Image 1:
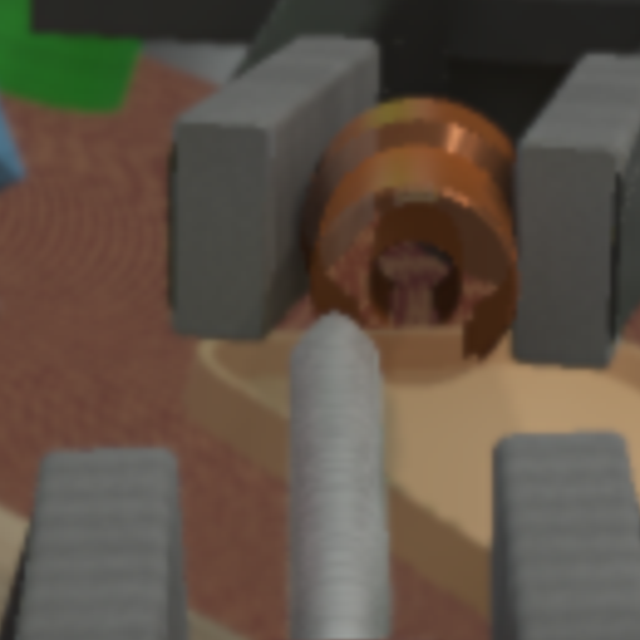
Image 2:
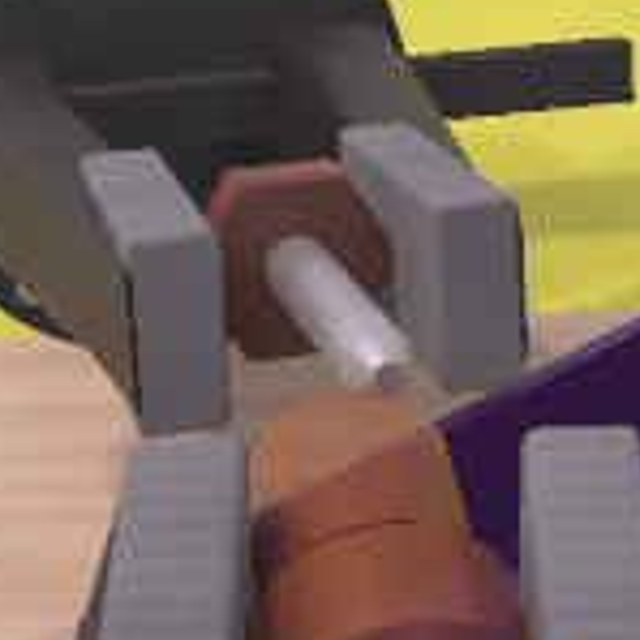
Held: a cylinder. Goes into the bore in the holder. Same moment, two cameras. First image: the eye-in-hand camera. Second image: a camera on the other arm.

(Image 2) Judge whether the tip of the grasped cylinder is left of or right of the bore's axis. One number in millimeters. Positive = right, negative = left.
5
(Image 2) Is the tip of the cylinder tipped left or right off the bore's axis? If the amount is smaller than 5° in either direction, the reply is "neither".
Right
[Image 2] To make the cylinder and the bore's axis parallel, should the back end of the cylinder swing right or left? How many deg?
Right, 7.9°
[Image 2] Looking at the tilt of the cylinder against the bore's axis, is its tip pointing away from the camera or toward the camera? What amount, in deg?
Toward, 21.1°
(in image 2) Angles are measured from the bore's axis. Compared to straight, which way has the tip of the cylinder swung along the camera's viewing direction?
Toward the camera
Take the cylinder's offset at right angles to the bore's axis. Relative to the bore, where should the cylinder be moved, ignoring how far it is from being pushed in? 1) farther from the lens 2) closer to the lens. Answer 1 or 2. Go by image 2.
2
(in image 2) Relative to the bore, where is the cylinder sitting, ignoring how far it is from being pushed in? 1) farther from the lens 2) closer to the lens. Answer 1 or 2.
1
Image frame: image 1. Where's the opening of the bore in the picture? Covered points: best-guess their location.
[414, 288]
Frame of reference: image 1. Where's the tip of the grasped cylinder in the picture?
[333, 328]
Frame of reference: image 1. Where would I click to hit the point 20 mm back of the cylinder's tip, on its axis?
[338, 558]
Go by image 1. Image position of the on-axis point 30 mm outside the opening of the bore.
[403, 439]
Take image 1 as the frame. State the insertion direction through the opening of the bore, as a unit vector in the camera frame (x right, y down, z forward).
[-0.03, -0.17, 0.99]
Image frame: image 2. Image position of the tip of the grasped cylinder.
[389, 378]
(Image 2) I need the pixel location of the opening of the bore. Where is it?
[341, 469]
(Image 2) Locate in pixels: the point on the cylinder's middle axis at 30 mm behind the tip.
[304, 277]
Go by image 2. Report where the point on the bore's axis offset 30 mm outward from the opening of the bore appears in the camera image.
[278, 211]
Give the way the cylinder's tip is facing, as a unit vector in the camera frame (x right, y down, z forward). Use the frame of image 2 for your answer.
[0.33, 0.14, -0.93]
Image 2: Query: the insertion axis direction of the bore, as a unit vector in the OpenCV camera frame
[0.26, 0.51, -0.82]
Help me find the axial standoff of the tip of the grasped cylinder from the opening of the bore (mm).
9 mm
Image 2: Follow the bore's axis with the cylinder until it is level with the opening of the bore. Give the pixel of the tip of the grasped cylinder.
[413, 462]
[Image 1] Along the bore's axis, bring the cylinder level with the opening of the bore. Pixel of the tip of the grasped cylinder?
[340, 290]
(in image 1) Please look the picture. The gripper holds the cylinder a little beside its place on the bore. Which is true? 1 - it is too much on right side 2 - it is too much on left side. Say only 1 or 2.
2
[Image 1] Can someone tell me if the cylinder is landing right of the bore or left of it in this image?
It's landing left of it.
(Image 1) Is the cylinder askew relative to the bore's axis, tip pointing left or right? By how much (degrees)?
Left, 6.1°
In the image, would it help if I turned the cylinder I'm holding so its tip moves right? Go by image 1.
Yes
